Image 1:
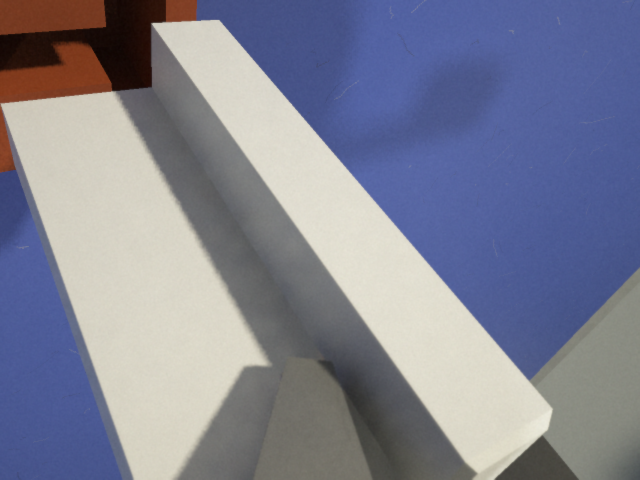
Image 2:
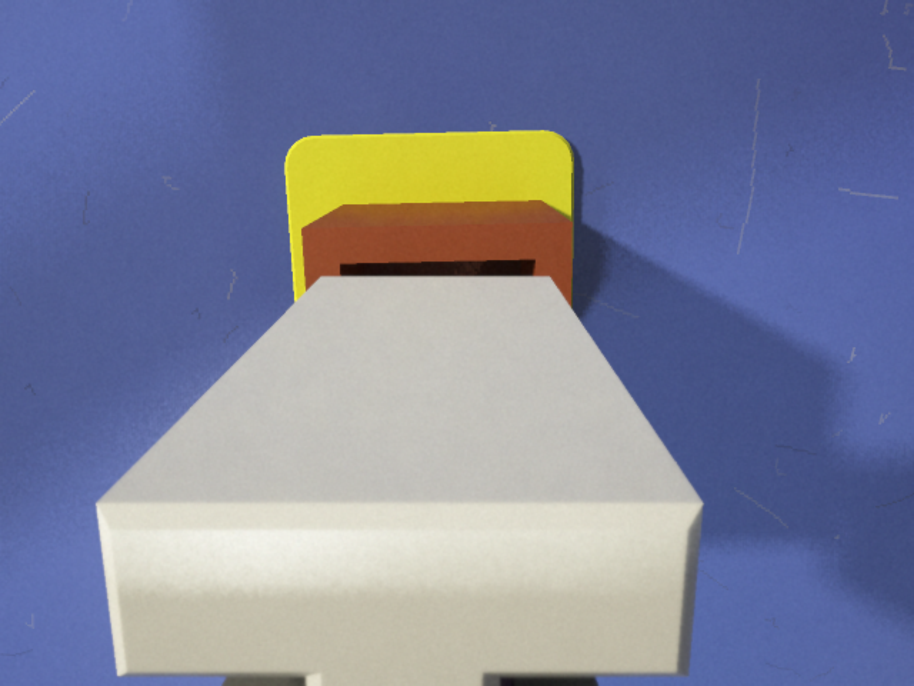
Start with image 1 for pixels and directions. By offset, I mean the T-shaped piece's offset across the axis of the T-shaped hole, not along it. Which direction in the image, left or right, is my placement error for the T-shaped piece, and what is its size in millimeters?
Right, 1.2 mm
